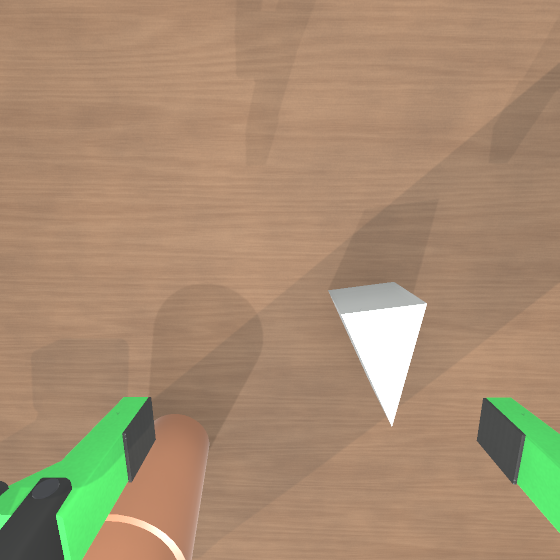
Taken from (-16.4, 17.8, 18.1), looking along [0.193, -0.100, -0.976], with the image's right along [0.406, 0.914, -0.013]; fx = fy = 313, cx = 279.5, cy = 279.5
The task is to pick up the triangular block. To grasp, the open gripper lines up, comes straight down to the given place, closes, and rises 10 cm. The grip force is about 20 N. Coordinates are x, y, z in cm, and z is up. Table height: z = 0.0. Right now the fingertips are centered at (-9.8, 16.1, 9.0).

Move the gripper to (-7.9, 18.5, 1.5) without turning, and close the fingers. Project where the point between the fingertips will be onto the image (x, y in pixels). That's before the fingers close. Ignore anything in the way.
(355, 345)

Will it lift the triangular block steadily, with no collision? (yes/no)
yes
